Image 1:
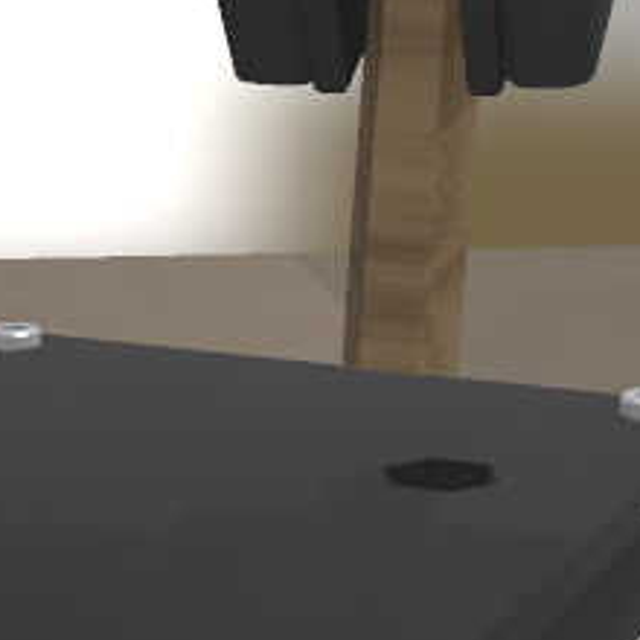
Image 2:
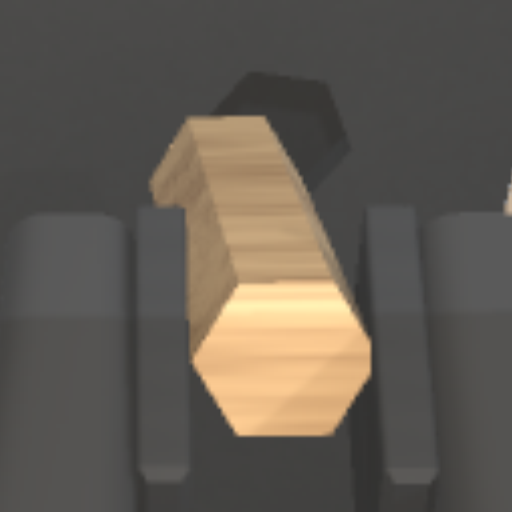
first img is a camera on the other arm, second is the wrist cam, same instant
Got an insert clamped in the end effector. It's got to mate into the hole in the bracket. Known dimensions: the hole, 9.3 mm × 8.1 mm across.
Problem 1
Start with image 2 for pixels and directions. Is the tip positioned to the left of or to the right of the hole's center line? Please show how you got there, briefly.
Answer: Tip at (225, 180), hole at (275, 138)
Gap along the axis ≈ 7.7 mm
Pushed straight in, it lands at (219, 132)
Its miss has a component of 54.6 px to the left
Scale that way ≈ 16.8 px/mm
Offset = 54.6 / 16.8 = 3.2 mm
So: Left
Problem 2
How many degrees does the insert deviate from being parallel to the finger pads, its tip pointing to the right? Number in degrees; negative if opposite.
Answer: -3
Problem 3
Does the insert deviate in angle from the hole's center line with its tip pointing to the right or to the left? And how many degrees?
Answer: Left, 3 degrees
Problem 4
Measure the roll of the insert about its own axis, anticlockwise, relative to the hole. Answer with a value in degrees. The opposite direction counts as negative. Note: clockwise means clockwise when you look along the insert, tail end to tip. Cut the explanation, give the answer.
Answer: +9
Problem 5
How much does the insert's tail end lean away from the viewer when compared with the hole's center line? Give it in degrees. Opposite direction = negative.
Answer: -7
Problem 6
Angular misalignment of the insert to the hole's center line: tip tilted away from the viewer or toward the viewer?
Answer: Away
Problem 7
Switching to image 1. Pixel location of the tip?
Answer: (399, 368)
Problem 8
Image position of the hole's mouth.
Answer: (441, 474)
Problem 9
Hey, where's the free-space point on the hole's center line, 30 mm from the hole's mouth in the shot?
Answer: (449, 61)
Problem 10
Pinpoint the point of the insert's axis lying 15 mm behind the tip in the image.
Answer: (414, 162)
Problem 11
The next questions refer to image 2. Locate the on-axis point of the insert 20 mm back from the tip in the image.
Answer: (258, 278)
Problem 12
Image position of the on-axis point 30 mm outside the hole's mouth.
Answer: (314, 350)
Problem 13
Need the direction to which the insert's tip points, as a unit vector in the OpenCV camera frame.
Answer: [0.05, -0.28, 0.96]
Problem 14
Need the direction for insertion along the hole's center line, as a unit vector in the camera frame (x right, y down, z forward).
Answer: [0.07, -0.40, 0.91]
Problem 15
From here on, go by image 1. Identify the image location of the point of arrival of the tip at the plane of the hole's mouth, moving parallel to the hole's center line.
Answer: (397, 469)
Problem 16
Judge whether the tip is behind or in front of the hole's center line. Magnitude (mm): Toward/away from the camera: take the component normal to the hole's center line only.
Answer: Behind, 1.1 mm
